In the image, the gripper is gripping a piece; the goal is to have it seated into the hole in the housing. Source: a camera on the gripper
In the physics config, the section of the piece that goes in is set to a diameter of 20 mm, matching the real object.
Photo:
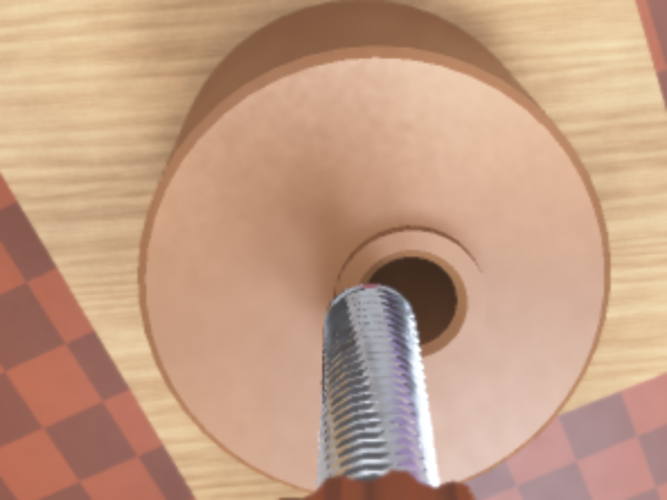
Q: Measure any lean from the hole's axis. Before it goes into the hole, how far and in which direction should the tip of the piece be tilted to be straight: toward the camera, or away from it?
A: 2° away from the camera
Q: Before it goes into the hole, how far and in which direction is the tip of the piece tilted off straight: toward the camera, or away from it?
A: 2° toward the camera
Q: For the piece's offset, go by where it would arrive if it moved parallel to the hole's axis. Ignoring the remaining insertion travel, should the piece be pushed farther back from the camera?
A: No.
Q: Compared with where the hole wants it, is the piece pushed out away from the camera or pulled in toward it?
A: Pushed out
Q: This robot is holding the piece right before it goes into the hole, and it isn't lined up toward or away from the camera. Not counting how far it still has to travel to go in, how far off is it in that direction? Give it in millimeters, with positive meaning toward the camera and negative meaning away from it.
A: -1.7 mm
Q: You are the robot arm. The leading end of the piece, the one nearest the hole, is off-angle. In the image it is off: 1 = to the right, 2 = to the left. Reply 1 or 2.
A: 1
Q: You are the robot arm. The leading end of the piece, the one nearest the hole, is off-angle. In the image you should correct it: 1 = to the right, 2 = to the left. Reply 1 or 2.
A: 2
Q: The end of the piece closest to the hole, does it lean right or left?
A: It leans right.
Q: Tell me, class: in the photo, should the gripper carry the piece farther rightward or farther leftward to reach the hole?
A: It should carry it farther rightward.
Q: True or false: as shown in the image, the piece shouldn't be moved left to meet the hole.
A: True
